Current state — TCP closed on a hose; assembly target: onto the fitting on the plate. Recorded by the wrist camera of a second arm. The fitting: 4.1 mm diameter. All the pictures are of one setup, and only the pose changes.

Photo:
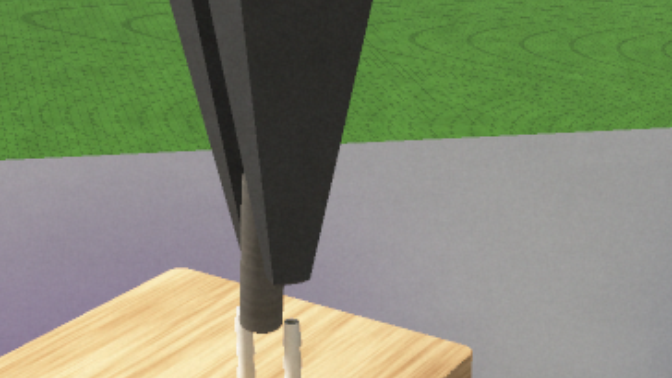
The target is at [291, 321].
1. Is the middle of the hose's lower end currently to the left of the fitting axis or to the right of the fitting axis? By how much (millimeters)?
Left, 6.3 mm

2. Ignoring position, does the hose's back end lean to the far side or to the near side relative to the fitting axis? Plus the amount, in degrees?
Near side, 9°

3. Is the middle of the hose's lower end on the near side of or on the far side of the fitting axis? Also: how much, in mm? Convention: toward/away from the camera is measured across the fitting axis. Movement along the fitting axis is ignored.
Near side, 1.8 mm

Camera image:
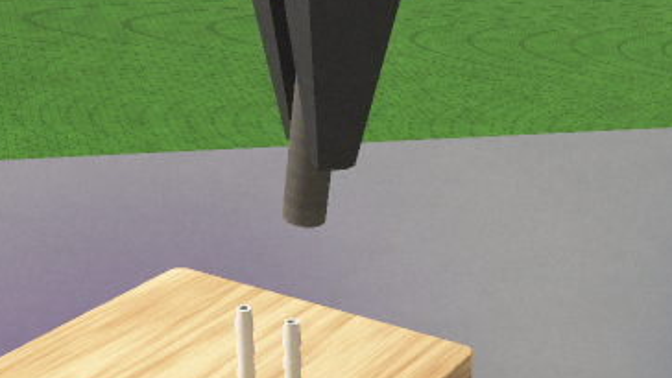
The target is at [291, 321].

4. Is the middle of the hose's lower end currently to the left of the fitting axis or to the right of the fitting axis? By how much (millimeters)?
Right, 2.9 mm

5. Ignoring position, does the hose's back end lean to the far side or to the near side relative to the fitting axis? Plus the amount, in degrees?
Near side, 2°

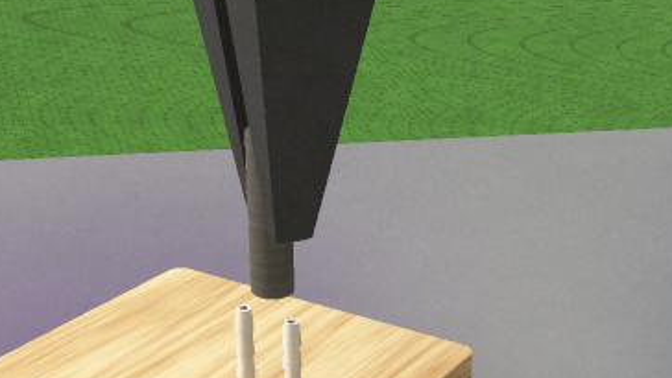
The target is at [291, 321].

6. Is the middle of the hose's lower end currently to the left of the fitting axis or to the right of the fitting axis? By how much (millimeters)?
Left, 3.7 mm

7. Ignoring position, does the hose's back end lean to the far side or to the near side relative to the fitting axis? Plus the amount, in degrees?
0°

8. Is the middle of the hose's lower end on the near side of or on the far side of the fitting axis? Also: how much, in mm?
Near side, 3.9 mm

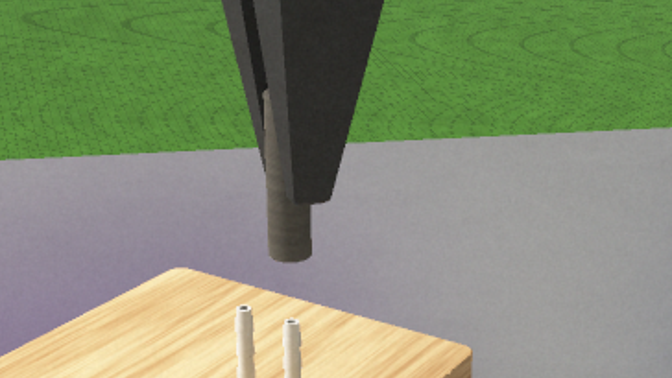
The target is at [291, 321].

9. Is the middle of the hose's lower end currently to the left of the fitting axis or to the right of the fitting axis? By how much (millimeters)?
0.0 mm

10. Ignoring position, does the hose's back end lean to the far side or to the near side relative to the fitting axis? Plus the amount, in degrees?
0°

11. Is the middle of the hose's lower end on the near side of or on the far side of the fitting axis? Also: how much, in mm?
0.0 mm

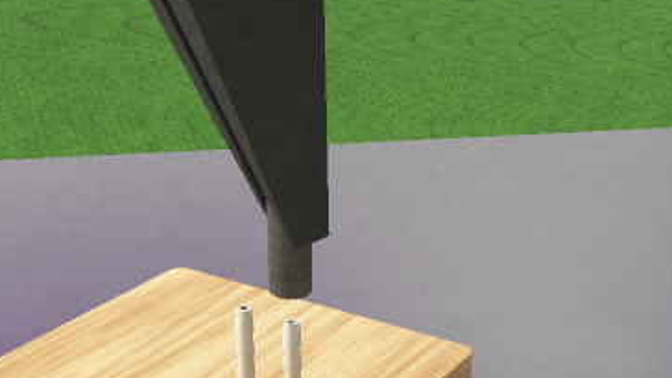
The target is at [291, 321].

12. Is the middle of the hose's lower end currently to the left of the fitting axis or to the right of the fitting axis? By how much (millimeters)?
Left, 0.1 mm

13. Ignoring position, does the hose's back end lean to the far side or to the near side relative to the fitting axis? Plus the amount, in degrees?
Near side, 1°

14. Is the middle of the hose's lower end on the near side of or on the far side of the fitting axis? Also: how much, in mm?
Near side, 1.8 mm

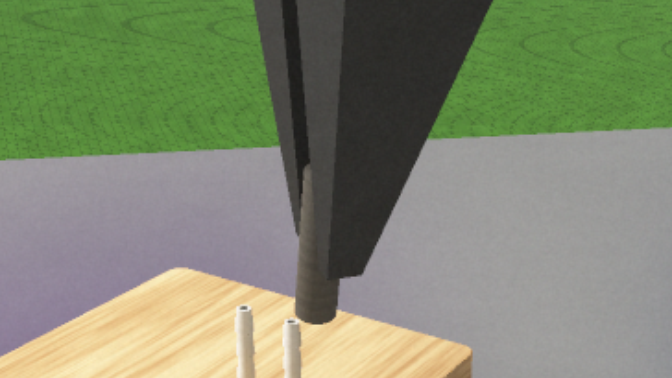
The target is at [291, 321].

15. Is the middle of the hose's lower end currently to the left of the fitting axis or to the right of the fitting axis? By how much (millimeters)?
Right, 5.0 mm

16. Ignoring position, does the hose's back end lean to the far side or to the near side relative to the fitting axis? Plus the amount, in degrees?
Near side, 10°

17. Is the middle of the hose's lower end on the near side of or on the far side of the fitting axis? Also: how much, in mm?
Near side, 1.3 mm

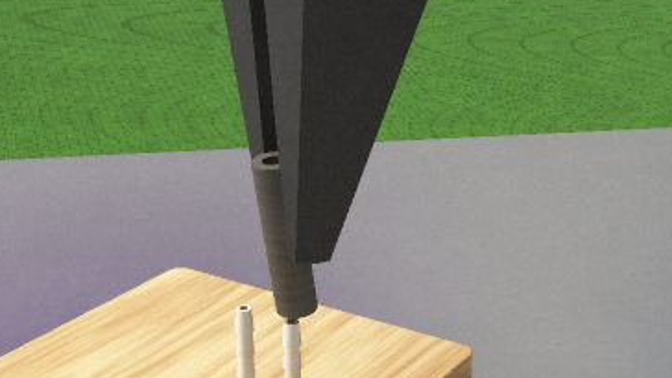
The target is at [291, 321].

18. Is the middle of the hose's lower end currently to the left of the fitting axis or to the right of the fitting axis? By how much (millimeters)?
Right, 1.2 mm

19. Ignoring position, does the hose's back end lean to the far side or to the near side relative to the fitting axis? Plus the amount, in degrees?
Near side, 4°

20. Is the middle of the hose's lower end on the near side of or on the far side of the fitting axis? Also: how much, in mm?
Far side, 1.2 mm

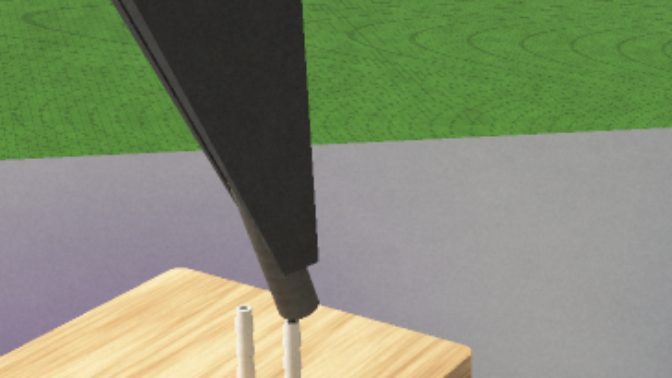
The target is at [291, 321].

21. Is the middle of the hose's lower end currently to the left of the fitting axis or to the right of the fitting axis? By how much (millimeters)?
Right, 1.6 mm

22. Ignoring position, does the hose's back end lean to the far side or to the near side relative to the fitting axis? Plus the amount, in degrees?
Near side, 11°

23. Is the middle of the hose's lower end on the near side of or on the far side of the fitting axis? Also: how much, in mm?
Far side, 0.7 mm
